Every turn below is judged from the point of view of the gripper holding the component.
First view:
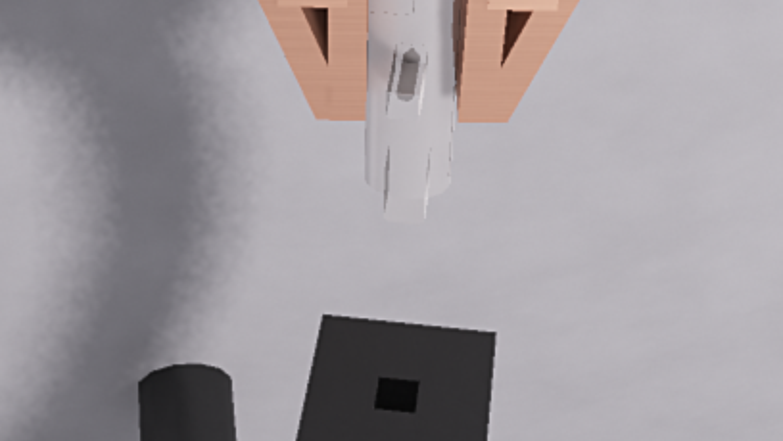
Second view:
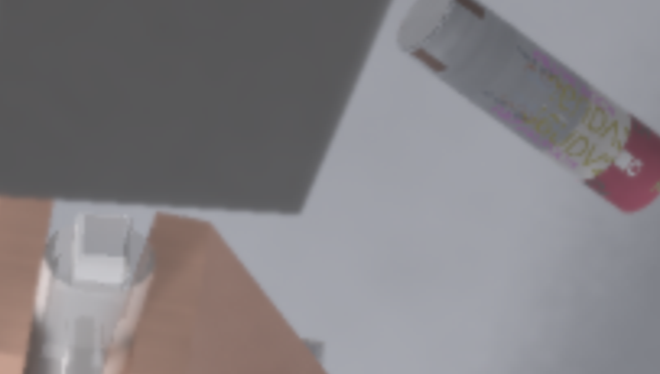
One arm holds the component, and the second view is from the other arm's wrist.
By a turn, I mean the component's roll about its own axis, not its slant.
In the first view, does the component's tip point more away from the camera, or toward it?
Away
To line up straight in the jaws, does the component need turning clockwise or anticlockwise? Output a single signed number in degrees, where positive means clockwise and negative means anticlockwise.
-7
